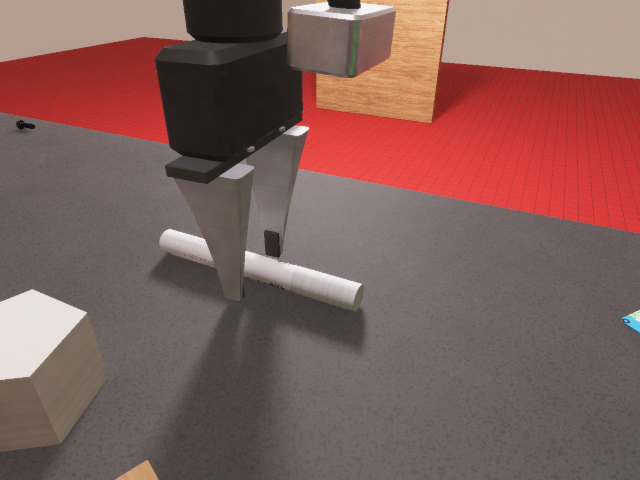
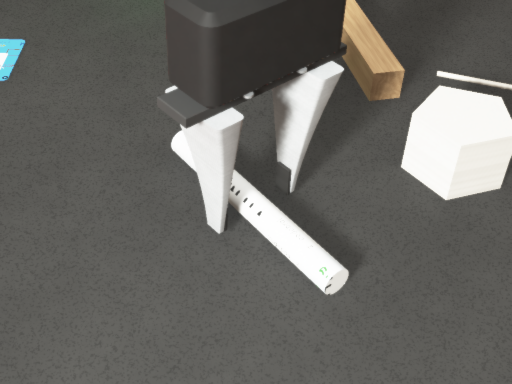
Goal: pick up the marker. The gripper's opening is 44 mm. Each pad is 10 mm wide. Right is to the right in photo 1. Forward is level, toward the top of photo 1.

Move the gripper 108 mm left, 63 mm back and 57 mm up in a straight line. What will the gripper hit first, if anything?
The marker
